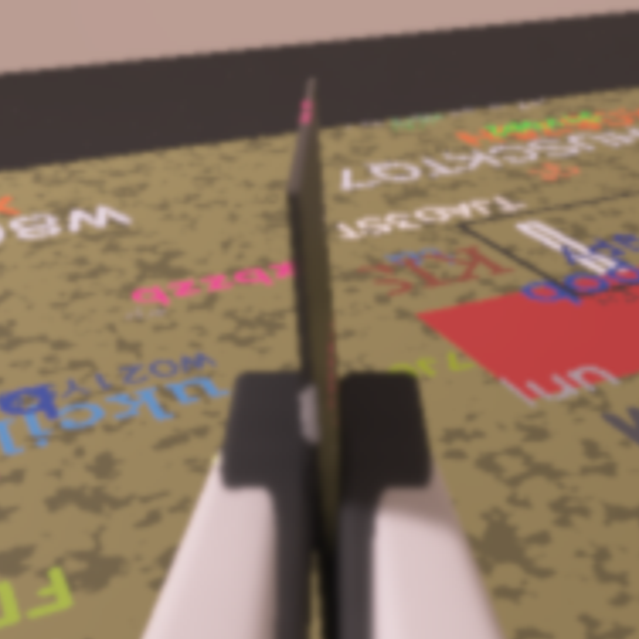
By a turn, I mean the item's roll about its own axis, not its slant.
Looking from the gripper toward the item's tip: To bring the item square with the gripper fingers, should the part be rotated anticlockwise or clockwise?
clockwise
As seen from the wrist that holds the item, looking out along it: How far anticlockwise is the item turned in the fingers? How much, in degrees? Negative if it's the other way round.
5.1
